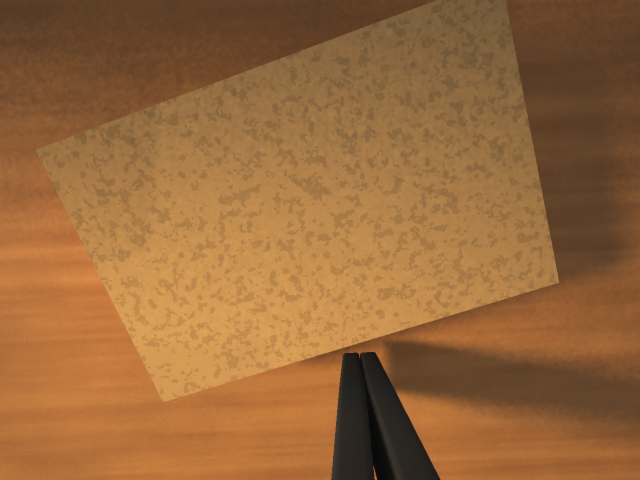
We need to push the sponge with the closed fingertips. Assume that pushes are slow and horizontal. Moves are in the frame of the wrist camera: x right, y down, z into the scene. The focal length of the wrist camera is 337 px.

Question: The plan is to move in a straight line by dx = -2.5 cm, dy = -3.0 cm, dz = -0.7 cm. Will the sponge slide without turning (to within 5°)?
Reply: No

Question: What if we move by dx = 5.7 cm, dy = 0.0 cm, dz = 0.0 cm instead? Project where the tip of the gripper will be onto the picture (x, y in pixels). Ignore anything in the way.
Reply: (533, 379)
